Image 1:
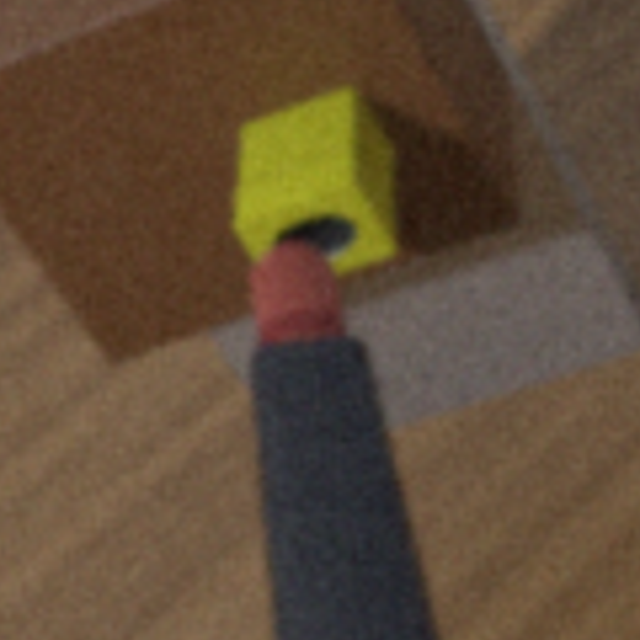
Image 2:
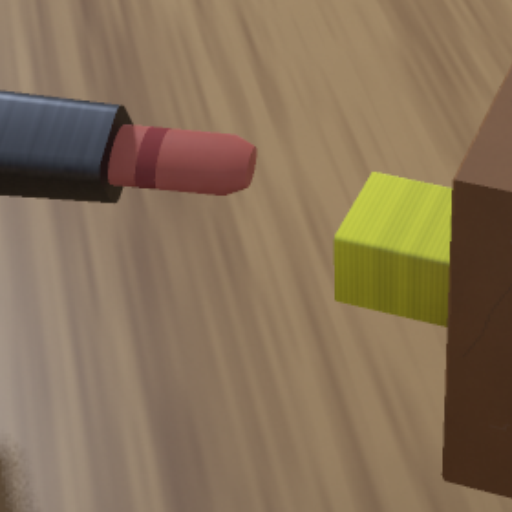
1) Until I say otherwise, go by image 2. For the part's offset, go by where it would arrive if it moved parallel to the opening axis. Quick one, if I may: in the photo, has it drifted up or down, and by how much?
Up, 4.0 mm
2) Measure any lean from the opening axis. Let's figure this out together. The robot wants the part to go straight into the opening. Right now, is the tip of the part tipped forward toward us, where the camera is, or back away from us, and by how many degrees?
Back away from us, 4.7 degrees.
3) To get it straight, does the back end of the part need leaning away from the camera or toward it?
Away from the camera
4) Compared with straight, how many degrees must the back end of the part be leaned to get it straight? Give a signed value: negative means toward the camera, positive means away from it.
+4.7°
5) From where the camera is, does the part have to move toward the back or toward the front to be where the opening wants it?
back
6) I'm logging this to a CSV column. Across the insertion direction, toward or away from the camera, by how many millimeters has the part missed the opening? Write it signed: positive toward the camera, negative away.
5.1
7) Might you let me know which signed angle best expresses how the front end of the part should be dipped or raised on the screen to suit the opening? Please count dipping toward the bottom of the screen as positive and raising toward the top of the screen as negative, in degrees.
+6.5°
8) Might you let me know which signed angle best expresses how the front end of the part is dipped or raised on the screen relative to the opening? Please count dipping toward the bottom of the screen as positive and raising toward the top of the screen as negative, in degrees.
-6.5°
